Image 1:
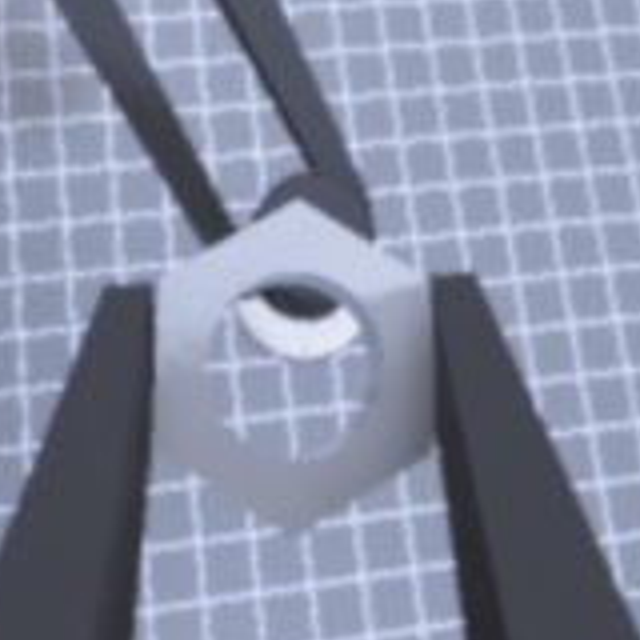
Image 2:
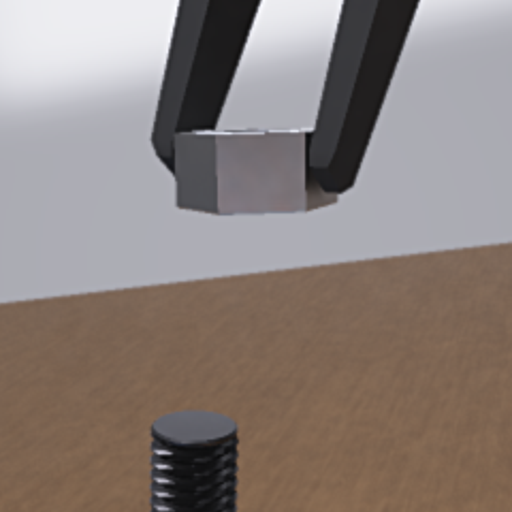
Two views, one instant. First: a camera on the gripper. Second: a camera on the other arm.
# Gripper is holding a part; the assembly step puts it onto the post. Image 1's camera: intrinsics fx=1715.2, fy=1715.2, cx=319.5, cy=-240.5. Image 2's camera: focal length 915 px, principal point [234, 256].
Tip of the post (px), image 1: [312, 235]
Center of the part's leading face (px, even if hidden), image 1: [286, 368]
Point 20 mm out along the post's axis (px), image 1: [317, 210]
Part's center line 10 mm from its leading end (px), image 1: [295, 363]
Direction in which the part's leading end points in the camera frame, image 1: [-0.08, 0.37, 0.93]
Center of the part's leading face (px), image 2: [257, 205]
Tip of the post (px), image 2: [194, 424]
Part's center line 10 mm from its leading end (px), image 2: [255, 132]
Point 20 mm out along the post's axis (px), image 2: [196, 276]
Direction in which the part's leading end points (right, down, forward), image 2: [0.03, 0.99, 0.17]
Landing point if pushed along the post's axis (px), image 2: [252, 400]
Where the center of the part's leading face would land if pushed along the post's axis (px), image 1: [284, 377]
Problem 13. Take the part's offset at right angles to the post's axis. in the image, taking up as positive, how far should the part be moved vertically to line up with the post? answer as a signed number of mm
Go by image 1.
+12.4 mm
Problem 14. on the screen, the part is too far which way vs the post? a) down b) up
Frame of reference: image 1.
a
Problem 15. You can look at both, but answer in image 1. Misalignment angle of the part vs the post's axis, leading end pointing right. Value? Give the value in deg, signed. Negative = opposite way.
-3
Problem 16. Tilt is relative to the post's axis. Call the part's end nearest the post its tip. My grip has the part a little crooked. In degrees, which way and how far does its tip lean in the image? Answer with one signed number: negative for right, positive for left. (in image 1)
3°
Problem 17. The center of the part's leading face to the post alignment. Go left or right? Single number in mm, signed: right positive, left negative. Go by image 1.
2.5
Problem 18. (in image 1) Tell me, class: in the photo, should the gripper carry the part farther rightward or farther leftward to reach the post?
It should carry it farther rightward.
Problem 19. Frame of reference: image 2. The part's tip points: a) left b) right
b
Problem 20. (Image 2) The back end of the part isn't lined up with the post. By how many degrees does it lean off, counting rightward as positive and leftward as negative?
-3°
